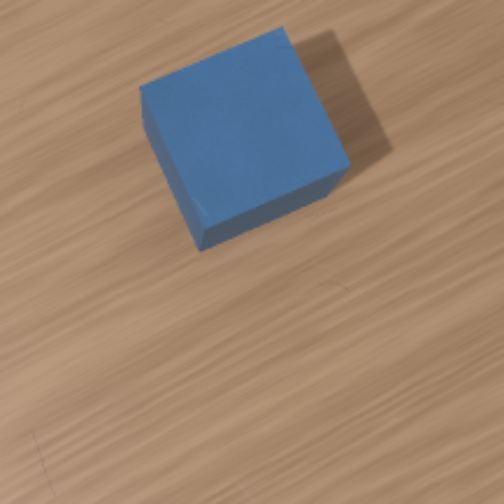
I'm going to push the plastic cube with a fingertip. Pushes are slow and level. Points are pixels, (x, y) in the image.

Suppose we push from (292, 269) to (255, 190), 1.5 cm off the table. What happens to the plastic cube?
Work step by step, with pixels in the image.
In the image, it goes mostly up.
The center of mass is at (239, 145). Projected to the push's height, it's at (237, 151).
The push's line passes through the center of mass.
Pushing up, through the center of mass, slides it with almost no turn.
Answer: It slides along with almost no turn.
